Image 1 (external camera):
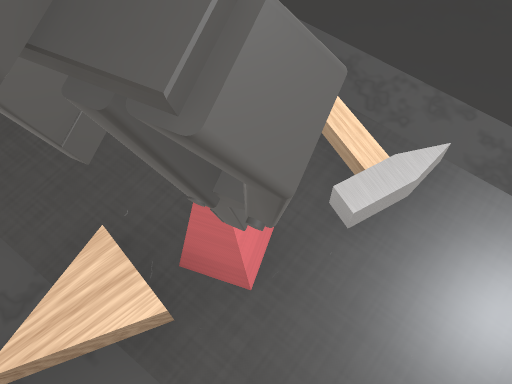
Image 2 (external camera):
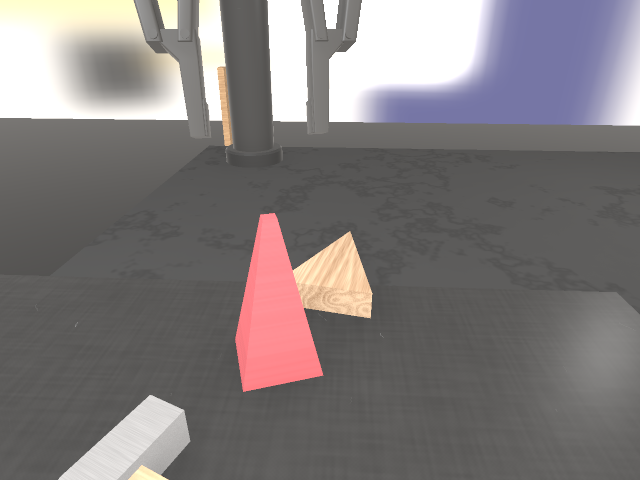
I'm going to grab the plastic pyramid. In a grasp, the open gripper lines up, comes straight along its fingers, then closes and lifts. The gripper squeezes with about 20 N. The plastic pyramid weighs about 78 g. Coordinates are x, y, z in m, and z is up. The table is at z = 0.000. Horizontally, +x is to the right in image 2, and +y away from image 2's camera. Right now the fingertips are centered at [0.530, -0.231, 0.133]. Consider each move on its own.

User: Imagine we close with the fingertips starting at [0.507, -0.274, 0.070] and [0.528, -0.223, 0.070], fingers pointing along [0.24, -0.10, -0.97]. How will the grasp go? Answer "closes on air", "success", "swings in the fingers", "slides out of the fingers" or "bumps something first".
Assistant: slides out of the fingers

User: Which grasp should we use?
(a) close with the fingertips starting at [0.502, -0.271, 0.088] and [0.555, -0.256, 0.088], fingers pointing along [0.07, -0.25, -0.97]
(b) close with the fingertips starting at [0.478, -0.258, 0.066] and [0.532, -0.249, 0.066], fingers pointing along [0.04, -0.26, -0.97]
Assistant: (a)

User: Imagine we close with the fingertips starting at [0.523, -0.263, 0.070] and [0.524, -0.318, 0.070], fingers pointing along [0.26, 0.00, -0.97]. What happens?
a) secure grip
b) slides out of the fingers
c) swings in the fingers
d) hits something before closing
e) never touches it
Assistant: d

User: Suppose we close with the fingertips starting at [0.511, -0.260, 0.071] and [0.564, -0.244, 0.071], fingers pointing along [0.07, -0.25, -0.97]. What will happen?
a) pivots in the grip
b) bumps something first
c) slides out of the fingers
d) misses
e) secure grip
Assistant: e

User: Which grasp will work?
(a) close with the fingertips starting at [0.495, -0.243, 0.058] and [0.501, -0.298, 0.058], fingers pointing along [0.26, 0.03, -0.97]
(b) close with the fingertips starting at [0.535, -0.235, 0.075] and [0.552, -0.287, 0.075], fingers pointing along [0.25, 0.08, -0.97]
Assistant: (b)

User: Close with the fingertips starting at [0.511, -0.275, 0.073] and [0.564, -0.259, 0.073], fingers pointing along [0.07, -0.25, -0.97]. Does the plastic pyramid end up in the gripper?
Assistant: Yes

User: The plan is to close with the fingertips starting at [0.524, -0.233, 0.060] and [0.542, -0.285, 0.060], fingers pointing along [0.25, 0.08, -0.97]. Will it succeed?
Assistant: Yes

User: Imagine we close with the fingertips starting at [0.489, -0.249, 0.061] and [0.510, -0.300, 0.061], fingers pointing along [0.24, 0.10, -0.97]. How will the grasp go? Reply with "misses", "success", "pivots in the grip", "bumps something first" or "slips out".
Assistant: misses

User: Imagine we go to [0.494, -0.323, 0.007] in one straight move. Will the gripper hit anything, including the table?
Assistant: Yes
